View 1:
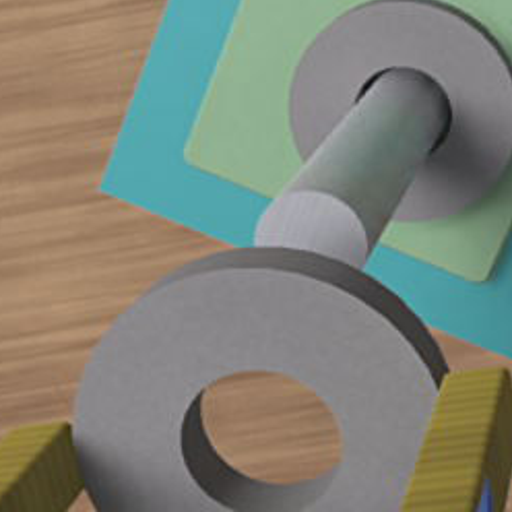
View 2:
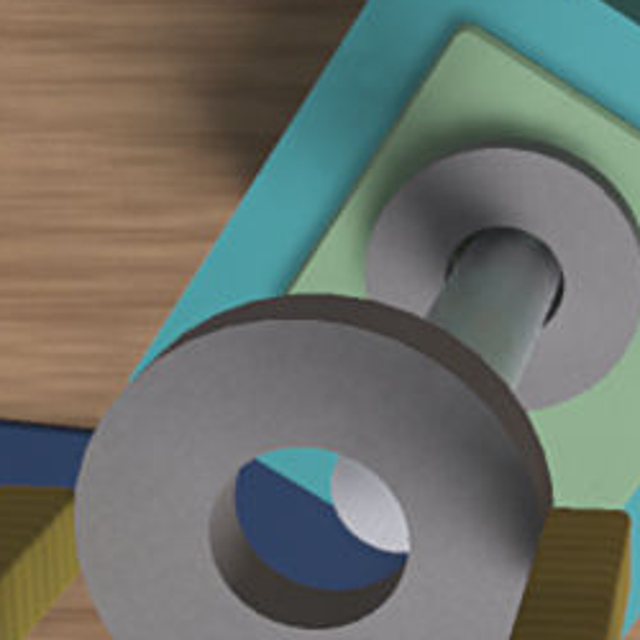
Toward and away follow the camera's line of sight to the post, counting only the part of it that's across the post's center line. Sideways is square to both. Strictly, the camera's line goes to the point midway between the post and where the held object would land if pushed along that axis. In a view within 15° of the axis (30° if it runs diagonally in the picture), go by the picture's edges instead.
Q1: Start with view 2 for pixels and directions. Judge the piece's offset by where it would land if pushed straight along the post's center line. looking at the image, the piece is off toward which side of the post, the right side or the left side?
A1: the left side

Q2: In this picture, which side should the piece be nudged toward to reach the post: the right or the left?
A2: It should be nudged toward the right.

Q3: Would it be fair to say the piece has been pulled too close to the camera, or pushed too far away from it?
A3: pulled

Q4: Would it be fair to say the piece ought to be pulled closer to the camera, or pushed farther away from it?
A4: pushed
